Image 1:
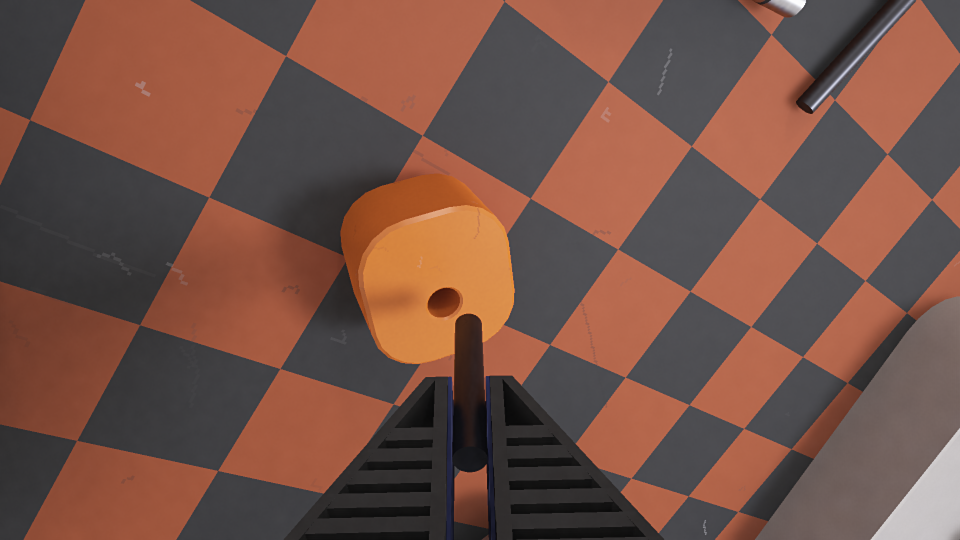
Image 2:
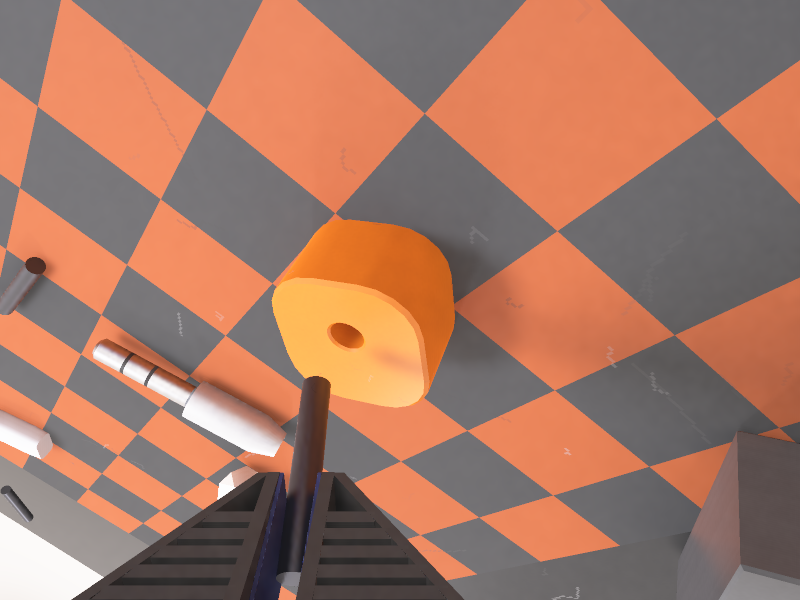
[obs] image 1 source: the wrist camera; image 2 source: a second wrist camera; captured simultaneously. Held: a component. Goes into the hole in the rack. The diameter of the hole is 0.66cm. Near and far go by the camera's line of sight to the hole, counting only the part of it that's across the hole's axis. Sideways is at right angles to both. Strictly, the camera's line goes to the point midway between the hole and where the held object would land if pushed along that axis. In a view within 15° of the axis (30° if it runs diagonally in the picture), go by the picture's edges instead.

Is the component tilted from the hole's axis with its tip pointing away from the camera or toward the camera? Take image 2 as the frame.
Away
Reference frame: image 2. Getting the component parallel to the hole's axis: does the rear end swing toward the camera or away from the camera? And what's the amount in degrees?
8° away
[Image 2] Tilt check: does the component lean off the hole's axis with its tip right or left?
Left
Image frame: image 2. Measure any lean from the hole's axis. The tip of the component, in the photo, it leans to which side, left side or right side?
left
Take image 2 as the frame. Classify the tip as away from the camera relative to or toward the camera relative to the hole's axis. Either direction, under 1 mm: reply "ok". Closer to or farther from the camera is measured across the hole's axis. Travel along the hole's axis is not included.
Away
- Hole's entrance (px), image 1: (444, 304)
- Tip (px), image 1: (468, 324)
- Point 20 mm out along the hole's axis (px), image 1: (481, 363)
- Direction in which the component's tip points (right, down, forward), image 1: [-0.02, -0.49, 0.87]
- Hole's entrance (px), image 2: (346, 337)
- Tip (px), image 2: (316, 384)
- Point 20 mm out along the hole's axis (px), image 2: (297, 426)
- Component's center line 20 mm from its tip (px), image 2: (304, 492)
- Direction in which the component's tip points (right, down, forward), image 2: [0.00, -0.70, 0.71]
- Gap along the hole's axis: 10.5 mm
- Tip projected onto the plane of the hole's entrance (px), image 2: (341, 341)
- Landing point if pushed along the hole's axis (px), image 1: (449, 296)
